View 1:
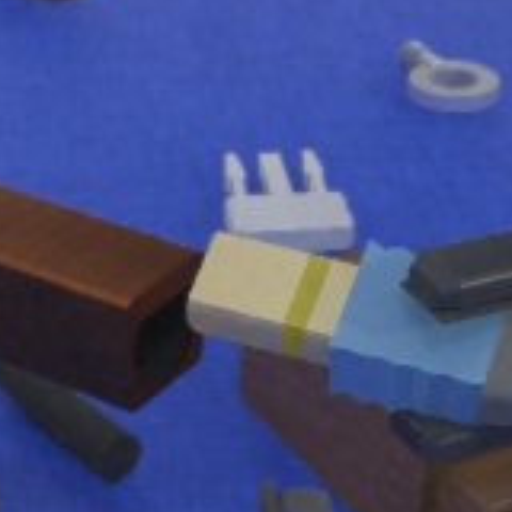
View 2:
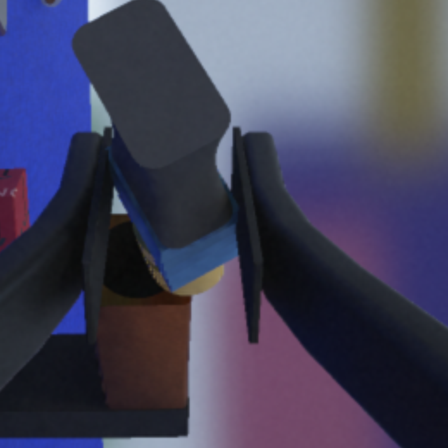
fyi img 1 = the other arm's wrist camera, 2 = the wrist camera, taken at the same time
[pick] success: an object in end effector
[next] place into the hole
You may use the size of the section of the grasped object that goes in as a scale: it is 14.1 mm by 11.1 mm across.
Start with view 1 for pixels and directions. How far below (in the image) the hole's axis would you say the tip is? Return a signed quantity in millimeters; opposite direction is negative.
-8.6
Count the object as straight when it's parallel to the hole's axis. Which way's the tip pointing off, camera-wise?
Toward the camera.
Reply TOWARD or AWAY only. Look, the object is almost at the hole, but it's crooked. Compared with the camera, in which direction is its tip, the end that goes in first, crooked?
TOWARD
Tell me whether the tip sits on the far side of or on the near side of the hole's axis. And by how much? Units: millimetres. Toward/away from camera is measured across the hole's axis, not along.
near side, 3.1 mm
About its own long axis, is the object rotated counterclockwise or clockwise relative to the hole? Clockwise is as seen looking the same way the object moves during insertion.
counterclockwise
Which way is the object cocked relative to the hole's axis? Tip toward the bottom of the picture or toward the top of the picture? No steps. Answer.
down
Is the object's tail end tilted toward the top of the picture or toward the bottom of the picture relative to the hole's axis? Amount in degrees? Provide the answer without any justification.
up, 5 degrees
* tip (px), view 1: (204, 280)
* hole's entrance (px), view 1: (167, 332)
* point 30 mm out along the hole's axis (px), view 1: (348, 398)
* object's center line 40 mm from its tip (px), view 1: (483, 352)
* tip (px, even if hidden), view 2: (187, 256)
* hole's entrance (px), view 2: (137, 258)
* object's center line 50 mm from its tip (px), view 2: (166, 157)
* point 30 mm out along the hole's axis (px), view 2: (131, 164)
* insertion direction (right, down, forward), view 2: [0.00, 0.54, 0.84]
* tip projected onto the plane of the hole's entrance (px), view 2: (187, 269)
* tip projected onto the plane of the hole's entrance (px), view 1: (176, 271)
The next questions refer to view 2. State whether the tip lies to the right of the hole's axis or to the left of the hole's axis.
right
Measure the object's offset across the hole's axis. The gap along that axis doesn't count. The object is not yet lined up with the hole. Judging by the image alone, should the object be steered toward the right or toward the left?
Toward the left
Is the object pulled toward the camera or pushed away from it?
pulled
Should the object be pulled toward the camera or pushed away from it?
pushed
